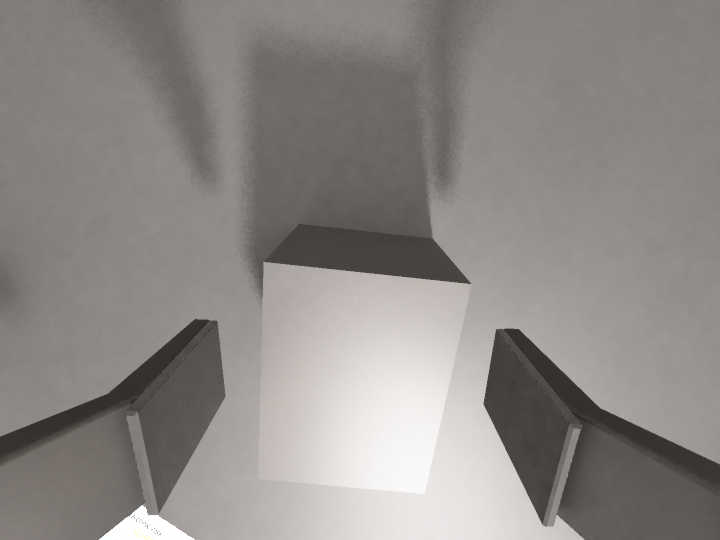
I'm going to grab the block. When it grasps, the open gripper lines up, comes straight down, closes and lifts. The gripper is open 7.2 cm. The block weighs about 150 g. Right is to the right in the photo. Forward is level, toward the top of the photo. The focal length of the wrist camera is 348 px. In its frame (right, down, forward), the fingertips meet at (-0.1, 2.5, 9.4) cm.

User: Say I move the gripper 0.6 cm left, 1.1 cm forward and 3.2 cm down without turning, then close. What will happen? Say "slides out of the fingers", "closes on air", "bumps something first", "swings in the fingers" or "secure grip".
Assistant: secure grip

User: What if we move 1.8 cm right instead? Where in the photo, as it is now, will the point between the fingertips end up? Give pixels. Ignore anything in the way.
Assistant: (422, 363)

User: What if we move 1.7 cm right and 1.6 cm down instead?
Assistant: (411, 334)

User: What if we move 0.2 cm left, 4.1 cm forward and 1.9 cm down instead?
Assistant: (349, 202)

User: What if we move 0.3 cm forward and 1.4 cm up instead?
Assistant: (354, 383)

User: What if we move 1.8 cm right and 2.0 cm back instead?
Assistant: (418, 423)

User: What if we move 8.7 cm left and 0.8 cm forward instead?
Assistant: (27, 336)
